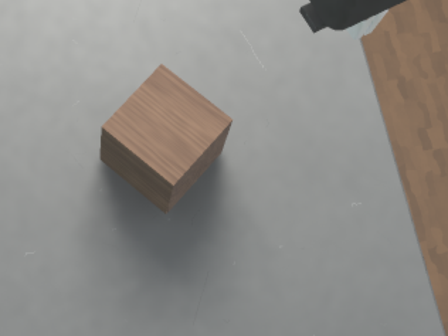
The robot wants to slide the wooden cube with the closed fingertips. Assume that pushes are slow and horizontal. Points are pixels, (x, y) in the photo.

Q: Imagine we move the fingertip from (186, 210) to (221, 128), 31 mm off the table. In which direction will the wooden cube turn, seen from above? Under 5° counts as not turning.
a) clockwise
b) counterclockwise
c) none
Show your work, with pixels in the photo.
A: In the photo, it goes mostly up.
The center of mass is at (163, 140).
The push's line passes right of the center of mass.
Pushing up, right of the center of mass, turns it counterclockwise.
Answer: b
